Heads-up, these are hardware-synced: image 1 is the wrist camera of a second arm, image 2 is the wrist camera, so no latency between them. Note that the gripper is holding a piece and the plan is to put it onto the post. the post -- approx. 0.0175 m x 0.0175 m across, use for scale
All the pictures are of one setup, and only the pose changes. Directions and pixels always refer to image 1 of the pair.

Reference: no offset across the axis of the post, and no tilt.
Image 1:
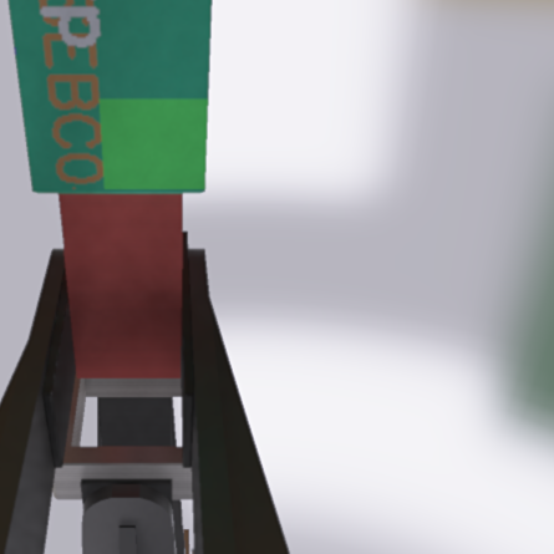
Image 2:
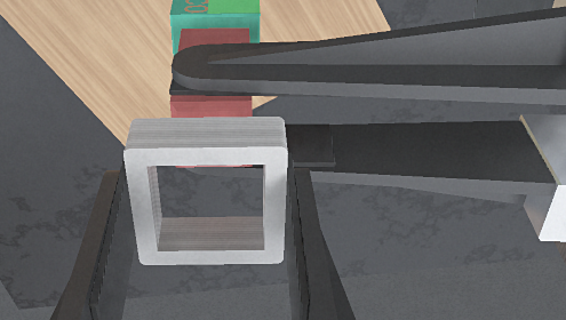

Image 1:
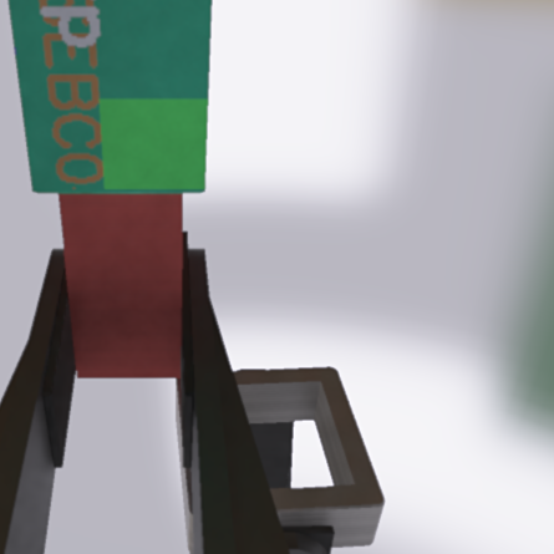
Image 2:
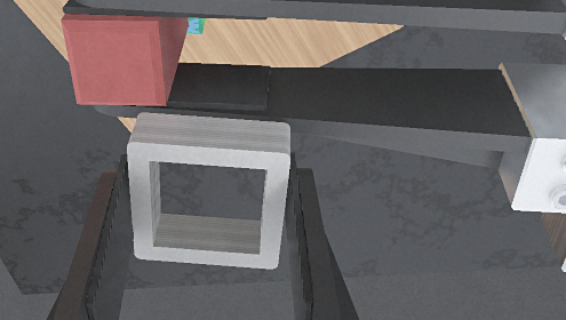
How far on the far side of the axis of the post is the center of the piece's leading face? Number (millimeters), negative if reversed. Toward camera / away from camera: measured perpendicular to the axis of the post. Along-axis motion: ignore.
-16
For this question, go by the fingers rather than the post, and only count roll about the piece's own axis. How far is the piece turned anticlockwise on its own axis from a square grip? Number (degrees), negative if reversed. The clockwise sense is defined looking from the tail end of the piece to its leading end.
-3.5
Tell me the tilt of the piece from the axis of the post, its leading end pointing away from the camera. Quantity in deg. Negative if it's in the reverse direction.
0.0
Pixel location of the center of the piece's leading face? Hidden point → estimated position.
x=271, y=431
